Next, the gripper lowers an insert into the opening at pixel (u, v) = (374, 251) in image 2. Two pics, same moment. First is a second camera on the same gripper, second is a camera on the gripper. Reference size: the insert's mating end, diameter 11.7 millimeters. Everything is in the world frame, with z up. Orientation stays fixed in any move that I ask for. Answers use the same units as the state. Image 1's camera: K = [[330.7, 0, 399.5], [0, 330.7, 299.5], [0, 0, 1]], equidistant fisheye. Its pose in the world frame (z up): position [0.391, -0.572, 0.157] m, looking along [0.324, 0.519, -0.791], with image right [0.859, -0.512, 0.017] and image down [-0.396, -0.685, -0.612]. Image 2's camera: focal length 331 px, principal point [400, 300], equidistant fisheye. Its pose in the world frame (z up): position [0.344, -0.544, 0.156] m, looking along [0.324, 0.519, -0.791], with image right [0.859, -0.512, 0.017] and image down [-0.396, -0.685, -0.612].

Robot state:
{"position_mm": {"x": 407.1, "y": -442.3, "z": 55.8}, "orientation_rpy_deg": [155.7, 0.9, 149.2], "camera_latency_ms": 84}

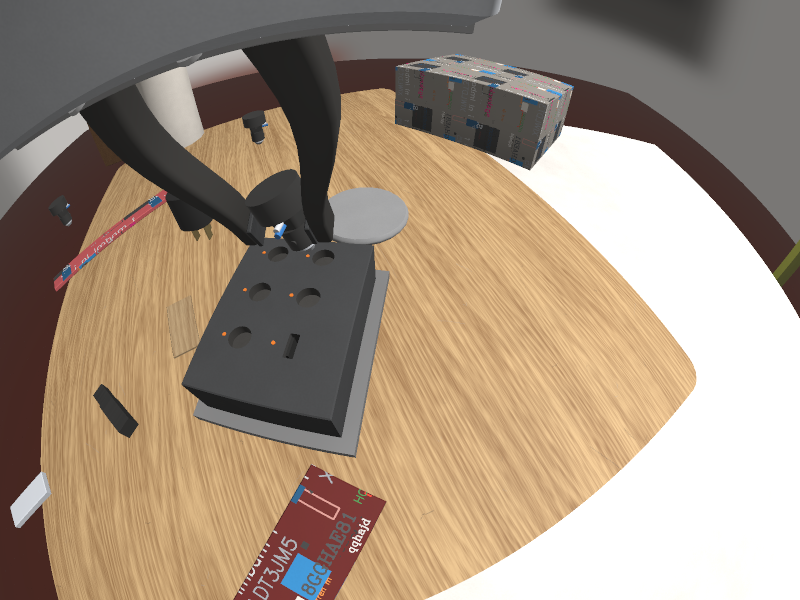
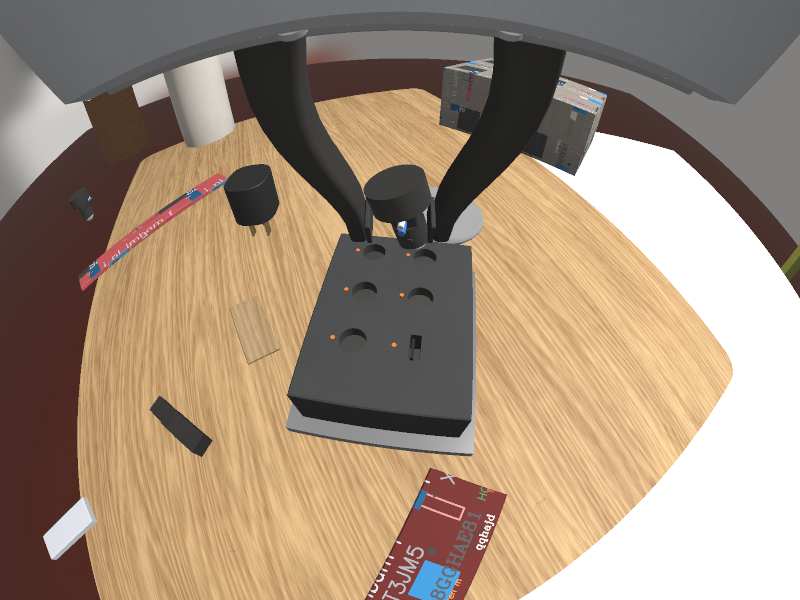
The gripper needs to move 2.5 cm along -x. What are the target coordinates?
{"x": 382.1, "y": -442.3, "z": 55.8}
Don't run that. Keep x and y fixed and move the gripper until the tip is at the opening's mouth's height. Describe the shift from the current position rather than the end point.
{"x": 0.0, "y": 0.0, "z": -11.5}
